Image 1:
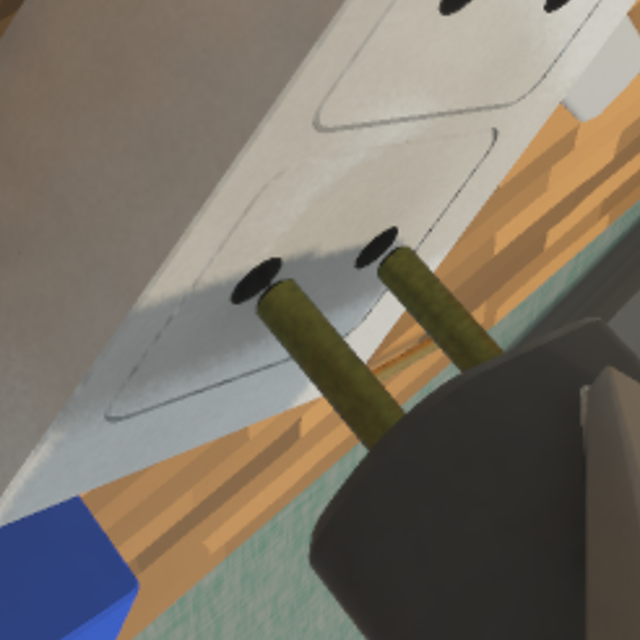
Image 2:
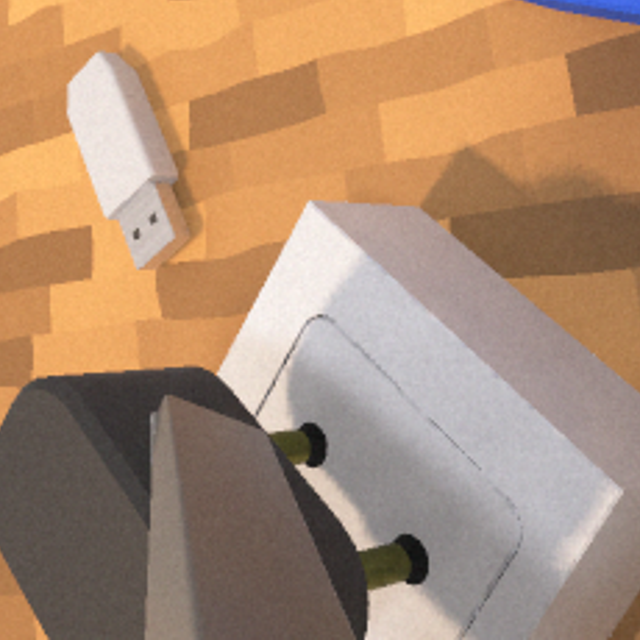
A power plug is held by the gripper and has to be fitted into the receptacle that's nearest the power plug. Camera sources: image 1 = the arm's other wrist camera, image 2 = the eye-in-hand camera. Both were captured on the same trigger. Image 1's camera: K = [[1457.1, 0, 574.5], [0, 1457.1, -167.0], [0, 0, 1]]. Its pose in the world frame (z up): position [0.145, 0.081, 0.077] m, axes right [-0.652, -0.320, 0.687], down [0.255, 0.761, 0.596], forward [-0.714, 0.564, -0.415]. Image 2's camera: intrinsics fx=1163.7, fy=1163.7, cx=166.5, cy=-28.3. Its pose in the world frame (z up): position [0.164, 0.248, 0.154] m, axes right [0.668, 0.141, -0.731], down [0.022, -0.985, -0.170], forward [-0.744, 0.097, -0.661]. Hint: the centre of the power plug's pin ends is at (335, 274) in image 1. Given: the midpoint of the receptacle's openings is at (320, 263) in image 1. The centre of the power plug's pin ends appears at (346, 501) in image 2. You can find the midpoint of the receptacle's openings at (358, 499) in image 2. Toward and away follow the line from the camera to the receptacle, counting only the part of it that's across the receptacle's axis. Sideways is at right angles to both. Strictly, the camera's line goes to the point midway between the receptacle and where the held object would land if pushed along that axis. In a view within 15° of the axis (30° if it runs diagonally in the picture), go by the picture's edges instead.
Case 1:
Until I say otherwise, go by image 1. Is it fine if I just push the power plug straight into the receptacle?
Yes. It's lined up and straight, so guide it straight in.

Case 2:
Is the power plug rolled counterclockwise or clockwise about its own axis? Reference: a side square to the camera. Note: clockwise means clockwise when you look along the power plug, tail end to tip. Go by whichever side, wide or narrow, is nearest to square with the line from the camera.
counterclockwise

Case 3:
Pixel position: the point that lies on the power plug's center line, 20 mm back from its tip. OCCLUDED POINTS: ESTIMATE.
(472, 435)

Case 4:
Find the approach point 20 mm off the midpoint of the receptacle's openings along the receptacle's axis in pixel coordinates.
(456, 422)

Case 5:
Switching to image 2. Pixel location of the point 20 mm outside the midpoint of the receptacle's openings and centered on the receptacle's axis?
(251, 521)

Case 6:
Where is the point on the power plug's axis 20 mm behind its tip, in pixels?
(237, 523)

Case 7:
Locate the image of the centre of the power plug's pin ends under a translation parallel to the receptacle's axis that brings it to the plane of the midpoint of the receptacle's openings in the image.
(355, 499)

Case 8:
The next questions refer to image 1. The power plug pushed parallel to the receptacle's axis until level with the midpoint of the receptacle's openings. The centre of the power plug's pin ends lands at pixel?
(323, 260)
